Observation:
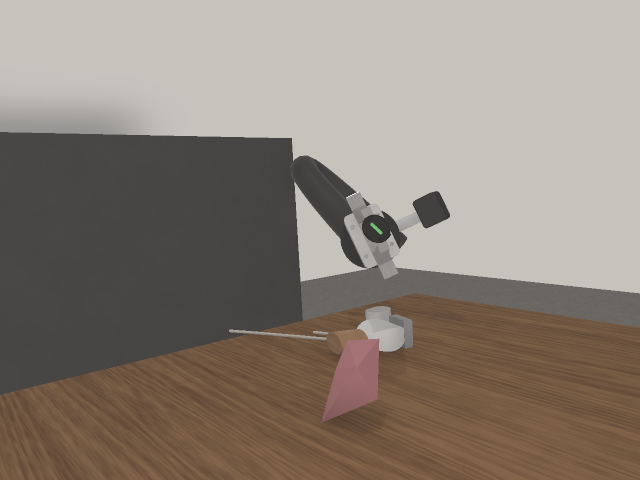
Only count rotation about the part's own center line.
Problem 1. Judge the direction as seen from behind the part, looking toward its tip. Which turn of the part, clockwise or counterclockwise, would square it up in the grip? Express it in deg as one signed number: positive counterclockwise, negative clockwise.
20
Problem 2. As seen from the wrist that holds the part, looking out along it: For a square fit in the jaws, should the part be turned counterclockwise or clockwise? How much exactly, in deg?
Counterclockwise, 20°
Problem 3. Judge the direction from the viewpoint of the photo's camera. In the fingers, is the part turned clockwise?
No
